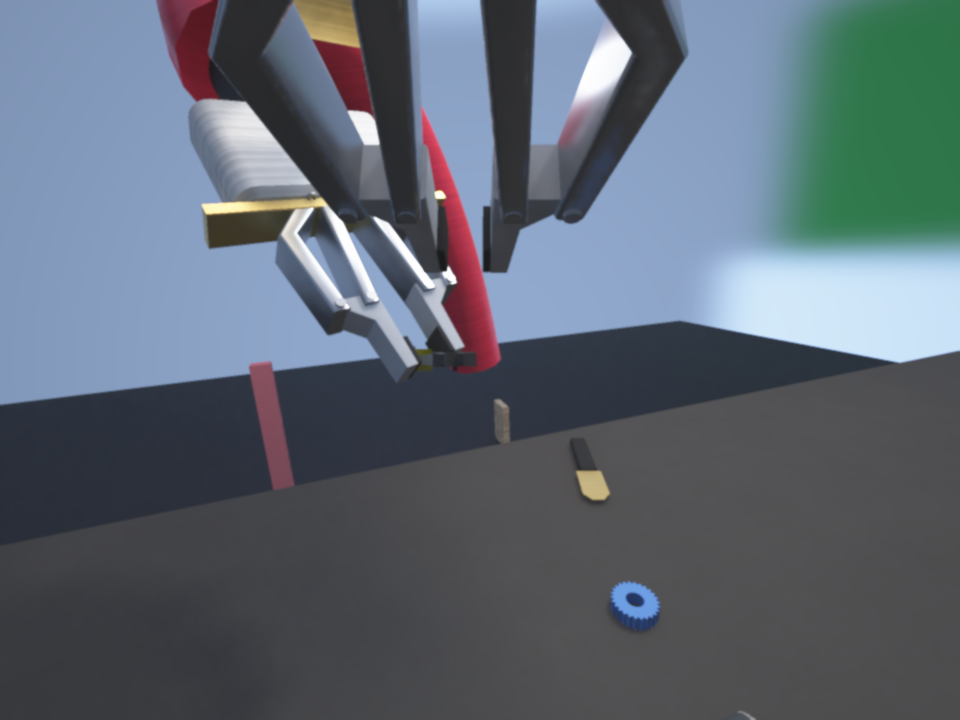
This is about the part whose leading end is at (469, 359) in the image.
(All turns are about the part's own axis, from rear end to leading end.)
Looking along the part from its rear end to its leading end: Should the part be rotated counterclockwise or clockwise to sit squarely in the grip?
clockwise

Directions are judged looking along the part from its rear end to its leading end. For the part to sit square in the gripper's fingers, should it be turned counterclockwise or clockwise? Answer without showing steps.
clockwise
